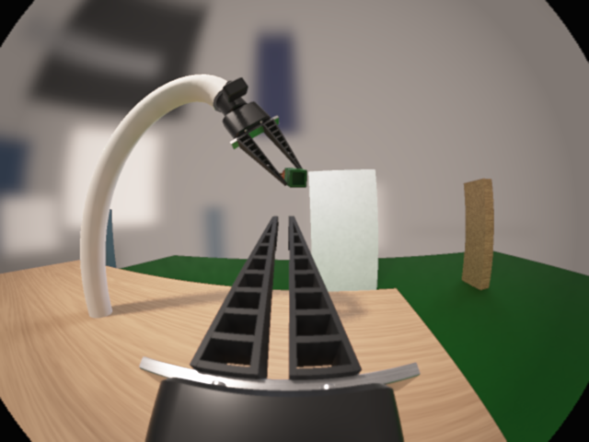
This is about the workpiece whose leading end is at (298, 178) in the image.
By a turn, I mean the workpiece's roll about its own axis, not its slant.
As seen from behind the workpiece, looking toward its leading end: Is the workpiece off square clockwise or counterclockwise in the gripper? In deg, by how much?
32 degrees counterclockwise
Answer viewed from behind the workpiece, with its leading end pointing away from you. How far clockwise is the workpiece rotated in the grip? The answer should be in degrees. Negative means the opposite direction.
-32
